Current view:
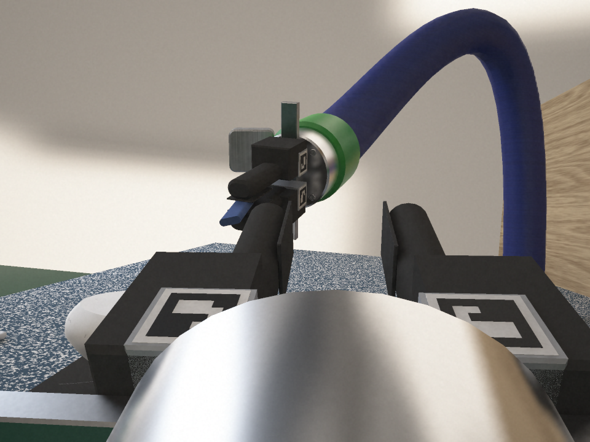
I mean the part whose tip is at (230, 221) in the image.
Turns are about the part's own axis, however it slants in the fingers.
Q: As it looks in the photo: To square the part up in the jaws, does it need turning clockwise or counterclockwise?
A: clockwise
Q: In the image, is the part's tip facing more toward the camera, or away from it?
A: toward
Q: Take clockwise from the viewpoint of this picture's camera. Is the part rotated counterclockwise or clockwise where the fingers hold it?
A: counterclockwise
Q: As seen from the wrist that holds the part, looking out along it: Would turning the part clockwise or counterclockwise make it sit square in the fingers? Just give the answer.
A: counterclockwise
